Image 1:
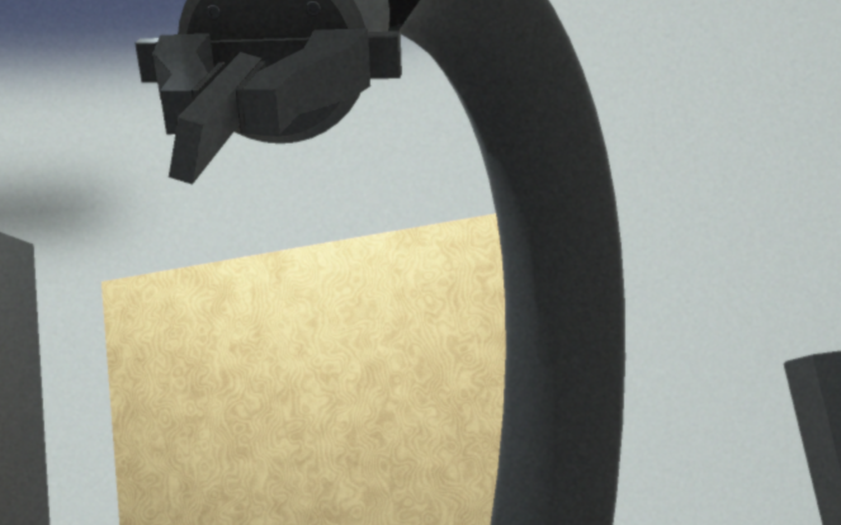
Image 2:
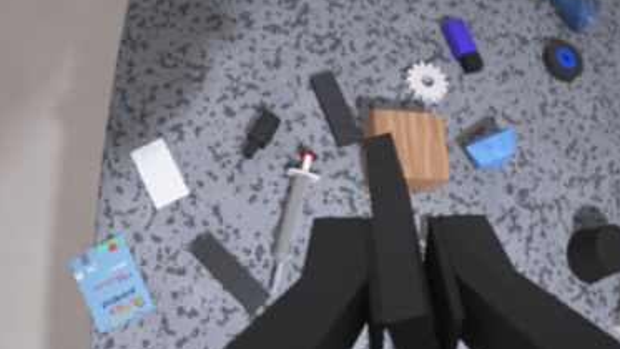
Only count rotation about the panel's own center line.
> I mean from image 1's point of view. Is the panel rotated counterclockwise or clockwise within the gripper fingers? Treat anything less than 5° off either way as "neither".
clockwise
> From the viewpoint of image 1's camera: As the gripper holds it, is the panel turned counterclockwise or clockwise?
clockwise
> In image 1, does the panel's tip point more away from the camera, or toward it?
toward
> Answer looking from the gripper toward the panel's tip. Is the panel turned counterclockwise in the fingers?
yes
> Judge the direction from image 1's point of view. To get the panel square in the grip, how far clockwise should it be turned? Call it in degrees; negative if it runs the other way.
-18
